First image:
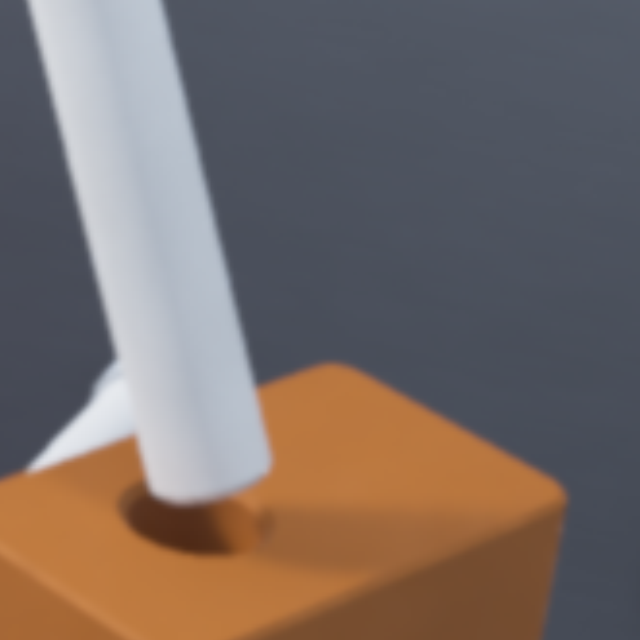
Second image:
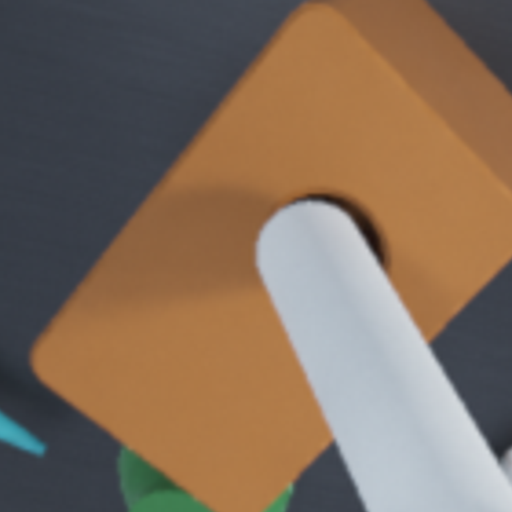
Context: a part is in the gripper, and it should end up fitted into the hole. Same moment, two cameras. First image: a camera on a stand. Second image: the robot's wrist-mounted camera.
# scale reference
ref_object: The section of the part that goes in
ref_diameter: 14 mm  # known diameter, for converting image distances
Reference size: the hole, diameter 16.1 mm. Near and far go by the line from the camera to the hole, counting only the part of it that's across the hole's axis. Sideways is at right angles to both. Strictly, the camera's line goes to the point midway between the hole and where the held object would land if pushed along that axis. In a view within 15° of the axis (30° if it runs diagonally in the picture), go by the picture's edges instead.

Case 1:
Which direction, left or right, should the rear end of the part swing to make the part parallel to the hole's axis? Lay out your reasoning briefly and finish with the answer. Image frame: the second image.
Leading end at (308, 250)
50 mm back along its center line: (418, 460)
If it were straight, that would be at (232, 399)
The difference has a component of 194.8 px right
At about 10.09 px/mm, that's 194.8 / 10.09 = 19.3 mm
Its rear end leans asin(19.3 / 50) = 23° that way, so its leading end points left
Answer: Left
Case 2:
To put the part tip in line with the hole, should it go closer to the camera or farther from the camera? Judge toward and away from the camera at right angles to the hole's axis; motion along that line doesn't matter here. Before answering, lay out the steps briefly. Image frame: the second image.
The second image: leading end at (308, 250), hole at (324, 255)
The first image: leading end at (212, 481), hole at (196, 514)
Let g be the gap along the axis, d the offset away from the second image's camera, and s the offset to the right in the second image
s ≈ -2.2 mm
In the second image it looks 0.4 mm out along the axis: 0.32 g + 0.95 d + 0.02 s = 0.4
In the first image it looks 4.0 mm out along the axis: 0.87 g + 0.44 d + 0.22 s = 4.0
Solving: g = 5.9 mm, d = -1.5 mm
Answer: Farther
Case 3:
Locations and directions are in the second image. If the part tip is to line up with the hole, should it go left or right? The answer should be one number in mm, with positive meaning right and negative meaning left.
2.2
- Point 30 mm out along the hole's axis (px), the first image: (230, 280)
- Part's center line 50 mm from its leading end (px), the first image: (110, 62)
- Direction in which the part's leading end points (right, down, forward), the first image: [0.24, 0.96, 0.14]
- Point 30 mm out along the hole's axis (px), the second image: (289, 331)
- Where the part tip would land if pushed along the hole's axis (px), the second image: (314, 238)
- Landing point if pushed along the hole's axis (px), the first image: (206, 526)
